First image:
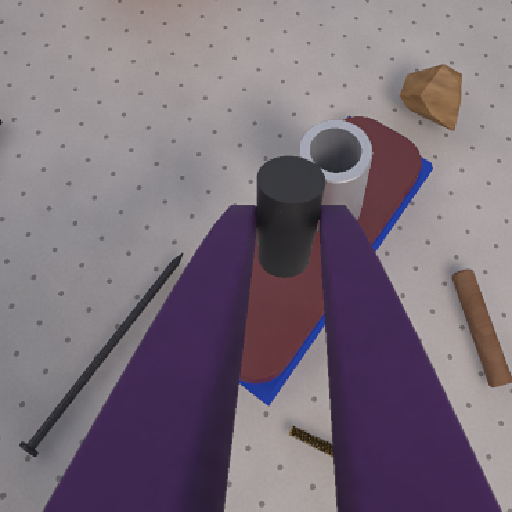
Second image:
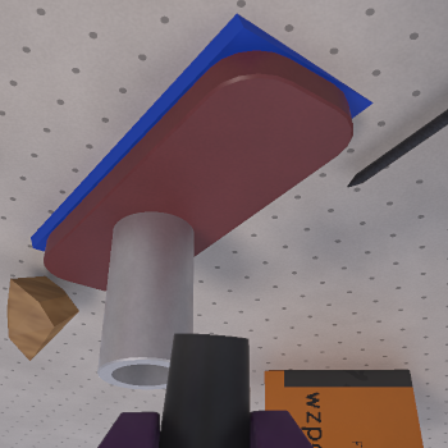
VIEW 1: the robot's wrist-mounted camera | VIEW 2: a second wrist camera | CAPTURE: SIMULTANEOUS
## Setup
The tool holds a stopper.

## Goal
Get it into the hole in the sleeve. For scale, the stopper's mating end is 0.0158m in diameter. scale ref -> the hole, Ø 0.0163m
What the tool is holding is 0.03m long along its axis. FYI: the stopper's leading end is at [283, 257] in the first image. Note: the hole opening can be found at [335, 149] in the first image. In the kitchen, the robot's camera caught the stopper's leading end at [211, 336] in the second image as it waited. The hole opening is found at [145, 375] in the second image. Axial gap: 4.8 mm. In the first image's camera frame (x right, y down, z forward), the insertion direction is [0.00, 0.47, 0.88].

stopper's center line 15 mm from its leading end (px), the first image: [287, 220]
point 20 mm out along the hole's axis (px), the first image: [339, 113]
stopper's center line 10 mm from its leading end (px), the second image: [207, 395]
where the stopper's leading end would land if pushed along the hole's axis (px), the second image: [211, 311]
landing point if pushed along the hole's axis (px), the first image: [284, 263]
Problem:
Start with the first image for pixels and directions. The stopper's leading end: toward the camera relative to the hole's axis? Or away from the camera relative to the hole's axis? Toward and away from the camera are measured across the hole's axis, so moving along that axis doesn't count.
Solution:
toward
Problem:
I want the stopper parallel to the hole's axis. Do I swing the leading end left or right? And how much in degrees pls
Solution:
4 degrees right
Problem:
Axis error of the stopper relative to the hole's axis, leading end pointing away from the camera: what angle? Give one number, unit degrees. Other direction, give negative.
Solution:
-18
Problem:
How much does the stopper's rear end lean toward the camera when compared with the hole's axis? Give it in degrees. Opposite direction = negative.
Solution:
-18
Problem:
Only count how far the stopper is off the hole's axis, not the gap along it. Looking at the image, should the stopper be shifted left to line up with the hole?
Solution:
No
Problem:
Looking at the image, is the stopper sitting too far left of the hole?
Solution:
Yes
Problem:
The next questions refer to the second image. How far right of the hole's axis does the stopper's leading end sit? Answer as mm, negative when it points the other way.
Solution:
13.7
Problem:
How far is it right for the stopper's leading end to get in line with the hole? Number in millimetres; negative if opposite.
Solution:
-13.7
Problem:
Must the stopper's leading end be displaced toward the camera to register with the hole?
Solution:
no
